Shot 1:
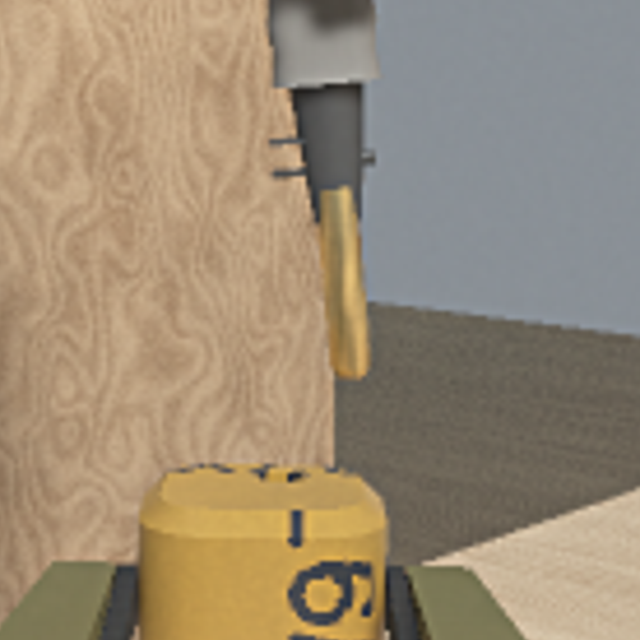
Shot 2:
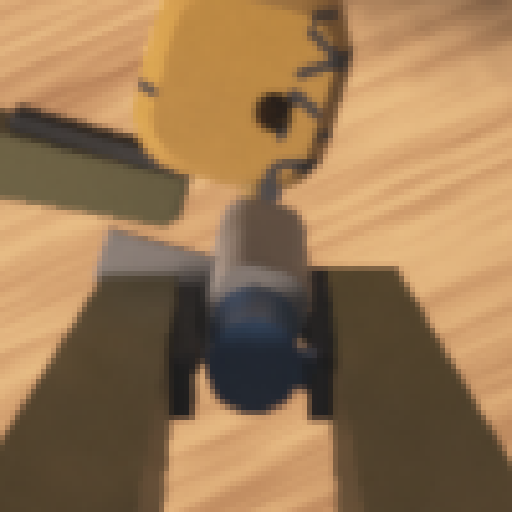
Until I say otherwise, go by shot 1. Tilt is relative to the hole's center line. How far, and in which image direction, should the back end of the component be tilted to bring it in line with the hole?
6° to the right
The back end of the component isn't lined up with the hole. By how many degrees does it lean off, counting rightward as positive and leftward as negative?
-6°
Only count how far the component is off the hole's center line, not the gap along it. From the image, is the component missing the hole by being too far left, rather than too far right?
No
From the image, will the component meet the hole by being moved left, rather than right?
Yes
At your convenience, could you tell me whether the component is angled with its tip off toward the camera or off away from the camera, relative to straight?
Away
